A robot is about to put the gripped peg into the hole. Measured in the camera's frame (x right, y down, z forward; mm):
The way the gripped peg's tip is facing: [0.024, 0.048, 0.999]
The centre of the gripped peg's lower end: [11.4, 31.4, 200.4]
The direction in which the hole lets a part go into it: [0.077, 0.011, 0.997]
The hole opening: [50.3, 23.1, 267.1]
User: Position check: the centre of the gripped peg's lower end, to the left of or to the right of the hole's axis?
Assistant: left

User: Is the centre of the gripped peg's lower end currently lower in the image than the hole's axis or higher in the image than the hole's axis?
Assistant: lower

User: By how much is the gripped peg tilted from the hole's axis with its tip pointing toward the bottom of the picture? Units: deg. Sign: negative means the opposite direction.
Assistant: 2

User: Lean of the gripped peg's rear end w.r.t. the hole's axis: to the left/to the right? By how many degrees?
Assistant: right, 3°
